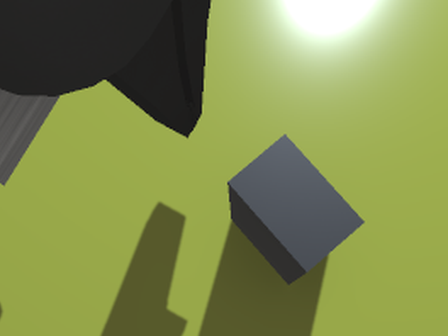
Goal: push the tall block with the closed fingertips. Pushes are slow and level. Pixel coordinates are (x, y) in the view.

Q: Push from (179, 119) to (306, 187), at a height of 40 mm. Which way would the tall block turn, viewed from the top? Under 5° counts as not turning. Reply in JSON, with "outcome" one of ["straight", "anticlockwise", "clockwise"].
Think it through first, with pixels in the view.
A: In the view, it goes mostly right.
The center of mass is at (286, 220).
The push's line passes above the center of mass.
Pushing right, above the center of mass, turns it clockwise.
Answer: {"outcome": "clockwise"}
